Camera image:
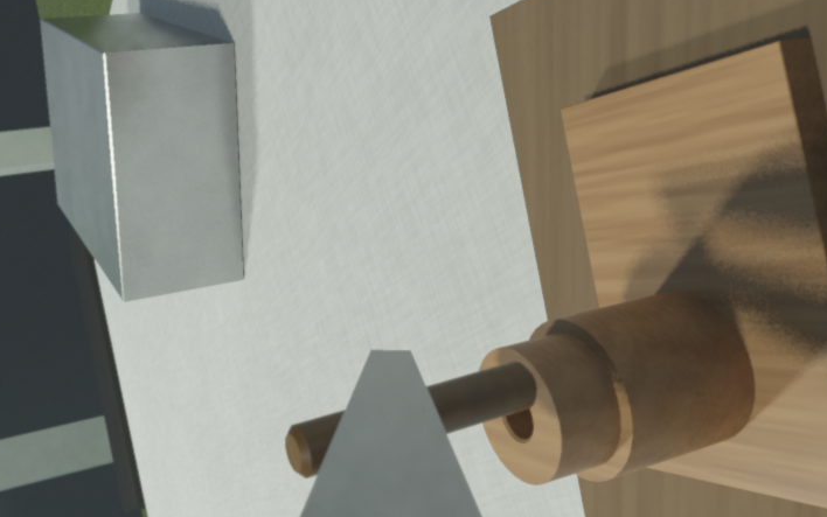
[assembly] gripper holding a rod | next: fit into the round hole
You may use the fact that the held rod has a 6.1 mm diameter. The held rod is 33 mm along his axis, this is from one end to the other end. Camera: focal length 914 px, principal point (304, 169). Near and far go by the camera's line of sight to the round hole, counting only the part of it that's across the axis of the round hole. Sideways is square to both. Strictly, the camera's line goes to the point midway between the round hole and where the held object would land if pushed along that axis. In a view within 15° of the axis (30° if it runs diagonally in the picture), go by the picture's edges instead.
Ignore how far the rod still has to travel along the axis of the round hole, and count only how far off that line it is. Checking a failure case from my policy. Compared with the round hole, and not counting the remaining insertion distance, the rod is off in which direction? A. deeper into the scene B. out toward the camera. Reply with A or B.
B
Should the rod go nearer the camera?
No
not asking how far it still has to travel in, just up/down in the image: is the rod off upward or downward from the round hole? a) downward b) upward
b
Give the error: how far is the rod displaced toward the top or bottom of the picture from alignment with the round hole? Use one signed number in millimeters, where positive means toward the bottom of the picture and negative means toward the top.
-3.6 mm
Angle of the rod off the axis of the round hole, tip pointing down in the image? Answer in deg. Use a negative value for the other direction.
-1
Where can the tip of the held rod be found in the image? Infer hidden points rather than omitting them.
(525, 383)
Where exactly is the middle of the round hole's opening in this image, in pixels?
(516, 415)
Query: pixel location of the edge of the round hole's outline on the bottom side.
(524, 440)
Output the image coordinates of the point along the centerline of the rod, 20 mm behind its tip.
(390, 423)
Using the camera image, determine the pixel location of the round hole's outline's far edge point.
(503, 418)
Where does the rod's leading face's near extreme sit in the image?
(535, 380)
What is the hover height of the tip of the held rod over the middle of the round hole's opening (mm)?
2.1
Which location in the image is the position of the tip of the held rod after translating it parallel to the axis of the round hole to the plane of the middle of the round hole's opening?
(538, 379)
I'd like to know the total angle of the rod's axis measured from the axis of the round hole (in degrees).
2
